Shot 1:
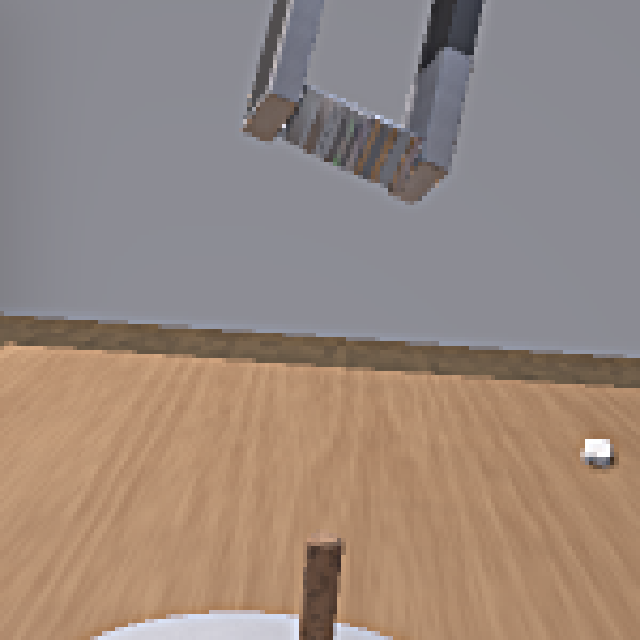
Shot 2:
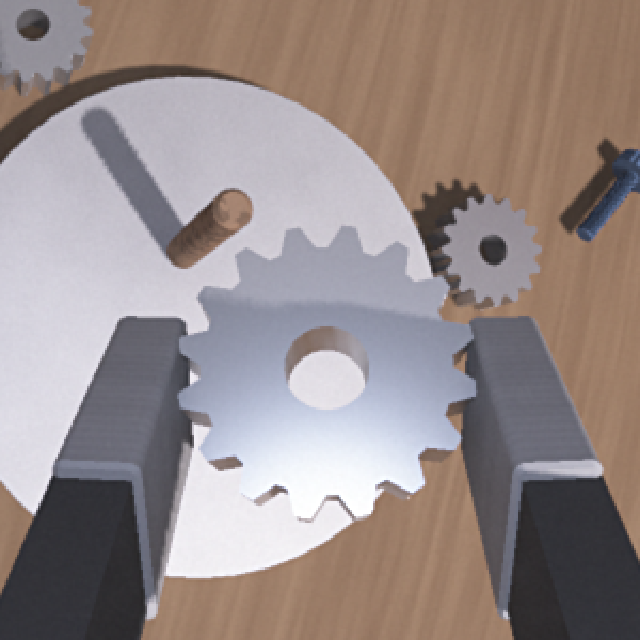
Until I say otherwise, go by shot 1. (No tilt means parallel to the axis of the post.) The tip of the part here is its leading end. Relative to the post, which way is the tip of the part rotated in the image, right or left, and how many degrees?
Left, 20 degrees
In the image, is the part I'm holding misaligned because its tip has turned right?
No
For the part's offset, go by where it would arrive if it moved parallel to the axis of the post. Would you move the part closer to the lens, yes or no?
Yes
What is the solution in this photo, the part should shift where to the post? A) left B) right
B
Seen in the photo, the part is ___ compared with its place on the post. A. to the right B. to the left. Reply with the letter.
B
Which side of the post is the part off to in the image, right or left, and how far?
Left, 4.1 mm
